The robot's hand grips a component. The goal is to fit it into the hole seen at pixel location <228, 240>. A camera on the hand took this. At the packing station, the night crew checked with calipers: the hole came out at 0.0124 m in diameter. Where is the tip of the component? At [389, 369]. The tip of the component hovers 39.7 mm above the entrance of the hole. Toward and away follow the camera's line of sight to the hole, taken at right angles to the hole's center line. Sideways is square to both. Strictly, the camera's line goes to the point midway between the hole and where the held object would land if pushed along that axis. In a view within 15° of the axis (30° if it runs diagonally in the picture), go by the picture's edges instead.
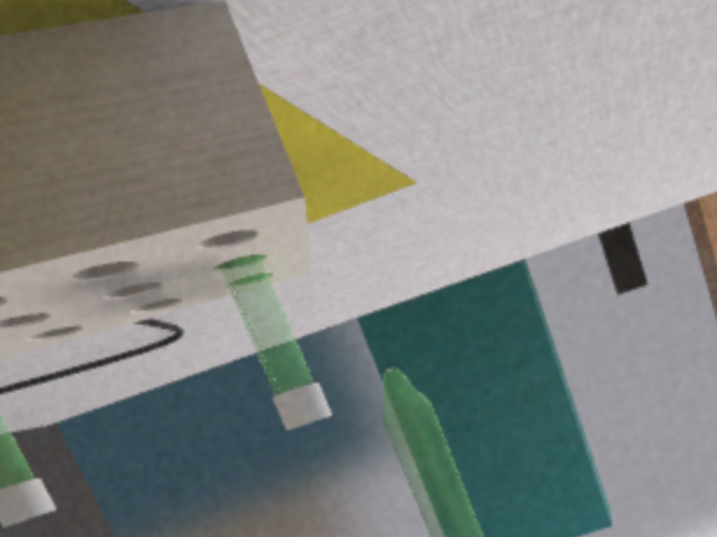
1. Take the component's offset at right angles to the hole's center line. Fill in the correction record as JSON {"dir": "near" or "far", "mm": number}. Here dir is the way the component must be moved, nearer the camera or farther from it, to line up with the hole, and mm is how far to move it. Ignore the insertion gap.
{"dir": "far", "mm": 36.8}

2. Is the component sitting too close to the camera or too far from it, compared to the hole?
Too close

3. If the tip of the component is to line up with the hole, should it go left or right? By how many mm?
Left, 20.6 mm

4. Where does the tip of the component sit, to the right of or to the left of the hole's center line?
Right

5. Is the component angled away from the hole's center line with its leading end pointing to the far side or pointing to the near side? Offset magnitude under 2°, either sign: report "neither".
Near side

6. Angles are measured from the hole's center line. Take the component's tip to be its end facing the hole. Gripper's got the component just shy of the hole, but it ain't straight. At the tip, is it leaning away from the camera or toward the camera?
Toward

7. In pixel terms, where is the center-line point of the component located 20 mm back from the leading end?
[426, 460]

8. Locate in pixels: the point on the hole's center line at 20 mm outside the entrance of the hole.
[265, 325]

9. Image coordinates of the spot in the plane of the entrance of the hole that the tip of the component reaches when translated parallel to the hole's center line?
[309, 167]

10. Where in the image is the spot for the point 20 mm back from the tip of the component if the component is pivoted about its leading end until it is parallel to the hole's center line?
[426, 461]
